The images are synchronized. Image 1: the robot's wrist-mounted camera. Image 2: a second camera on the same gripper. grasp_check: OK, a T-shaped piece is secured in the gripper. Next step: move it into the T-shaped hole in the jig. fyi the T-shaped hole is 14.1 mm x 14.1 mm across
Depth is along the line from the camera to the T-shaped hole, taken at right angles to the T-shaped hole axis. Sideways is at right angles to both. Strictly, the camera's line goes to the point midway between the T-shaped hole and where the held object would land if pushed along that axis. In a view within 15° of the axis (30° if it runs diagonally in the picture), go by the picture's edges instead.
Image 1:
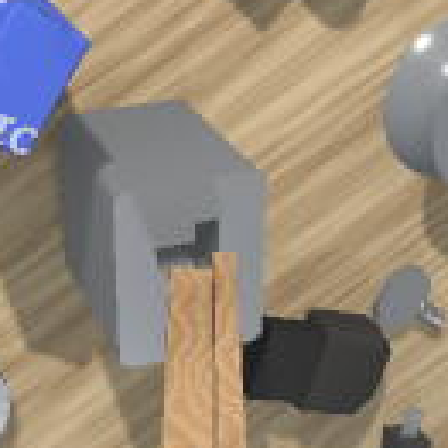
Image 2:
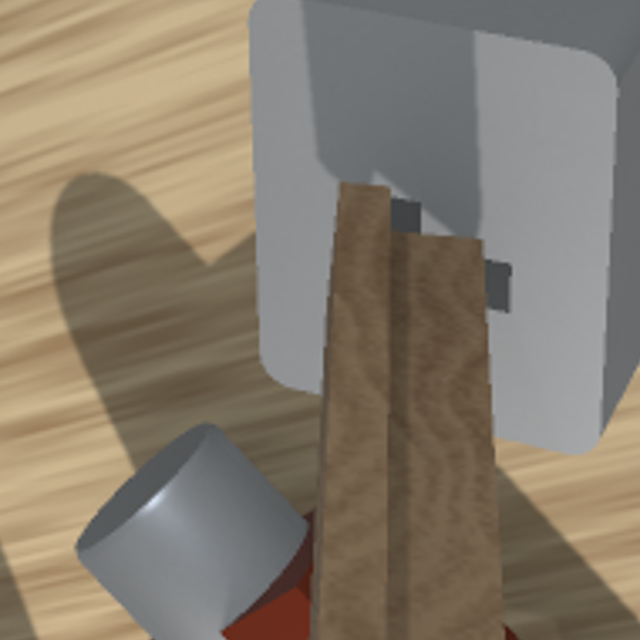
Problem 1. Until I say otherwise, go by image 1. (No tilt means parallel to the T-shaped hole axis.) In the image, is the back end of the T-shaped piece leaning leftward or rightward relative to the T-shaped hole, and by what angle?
Leftward, 19.2°

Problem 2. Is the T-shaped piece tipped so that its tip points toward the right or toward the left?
Its tip points toward the right.

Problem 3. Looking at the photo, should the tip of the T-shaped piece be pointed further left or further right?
It should be pointed further left.

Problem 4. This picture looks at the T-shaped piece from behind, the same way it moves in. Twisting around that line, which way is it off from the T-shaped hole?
Clockwise.

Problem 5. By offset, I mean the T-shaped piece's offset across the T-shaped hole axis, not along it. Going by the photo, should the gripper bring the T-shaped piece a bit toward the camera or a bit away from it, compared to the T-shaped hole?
A bit toward the camera, 4 mm.

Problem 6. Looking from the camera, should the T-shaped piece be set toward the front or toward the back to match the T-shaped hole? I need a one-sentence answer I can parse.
It should be set toward the front.

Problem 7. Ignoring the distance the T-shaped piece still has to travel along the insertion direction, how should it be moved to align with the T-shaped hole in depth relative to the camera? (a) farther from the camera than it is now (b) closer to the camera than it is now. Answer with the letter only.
b
